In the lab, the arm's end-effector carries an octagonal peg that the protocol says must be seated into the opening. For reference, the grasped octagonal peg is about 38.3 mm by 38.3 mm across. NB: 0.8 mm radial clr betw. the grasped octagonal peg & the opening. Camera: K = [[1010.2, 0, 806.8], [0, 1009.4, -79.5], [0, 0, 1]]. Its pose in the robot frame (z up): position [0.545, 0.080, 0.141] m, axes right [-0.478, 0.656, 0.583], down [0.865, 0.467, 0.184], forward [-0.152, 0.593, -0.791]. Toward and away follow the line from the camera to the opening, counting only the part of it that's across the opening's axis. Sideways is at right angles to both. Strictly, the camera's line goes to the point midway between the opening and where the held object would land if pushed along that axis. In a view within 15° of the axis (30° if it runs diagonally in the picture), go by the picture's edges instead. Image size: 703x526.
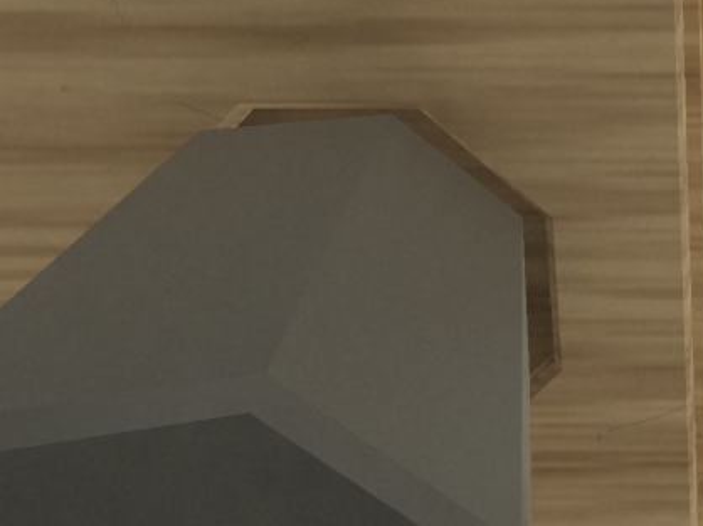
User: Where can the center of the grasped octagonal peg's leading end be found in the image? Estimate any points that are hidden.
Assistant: (313, 319)
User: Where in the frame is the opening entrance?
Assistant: (350, 296)
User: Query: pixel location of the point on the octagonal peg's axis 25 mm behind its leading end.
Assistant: (241, 481)
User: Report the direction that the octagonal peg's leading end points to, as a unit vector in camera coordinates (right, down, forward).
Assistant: [-0.27, -0.07, 0.96]
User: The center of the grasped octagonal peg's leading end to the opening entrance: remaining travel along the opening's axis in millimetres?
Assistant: 7.7 mm
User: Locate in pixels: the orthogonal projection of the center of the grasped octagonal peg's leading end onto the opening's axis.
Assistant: (314, 344)
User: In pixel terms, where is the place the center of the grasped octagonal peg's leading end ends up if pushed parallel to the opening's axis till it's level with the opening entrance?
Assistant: (349, 272)
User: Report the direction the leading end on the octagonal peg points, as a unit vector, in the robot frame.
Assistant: [-0.08, 0.36, -0.93]
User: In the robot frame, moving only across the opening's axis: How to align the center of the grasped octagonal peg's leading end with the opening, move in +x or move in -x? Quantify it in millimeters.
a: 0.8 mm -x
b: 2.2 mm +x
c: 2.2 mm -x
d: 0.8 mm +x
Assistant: b
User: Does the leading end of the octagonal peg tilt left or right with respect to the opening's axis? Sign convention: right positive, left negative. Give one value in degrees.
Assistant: -7
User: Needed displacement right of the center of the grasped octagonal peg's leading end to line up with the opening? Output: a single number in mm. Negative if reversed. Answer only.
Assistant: 1.5
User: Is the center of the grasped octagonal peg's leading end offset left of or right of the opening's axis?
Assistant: Left
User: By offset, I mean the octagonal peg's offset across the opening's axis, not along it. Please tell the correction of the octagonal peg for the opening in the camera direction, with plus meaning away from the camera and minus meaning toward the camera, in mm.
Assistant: +2.2 mm
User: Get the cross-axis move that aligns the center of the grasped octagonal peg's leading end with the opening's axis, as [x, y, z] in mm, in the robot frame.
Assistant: [2.2, 1.5, -0.1]
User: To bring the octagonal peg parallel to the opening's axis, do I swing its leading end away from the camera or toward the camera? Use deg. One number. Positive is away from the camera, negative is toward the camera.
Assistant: -16
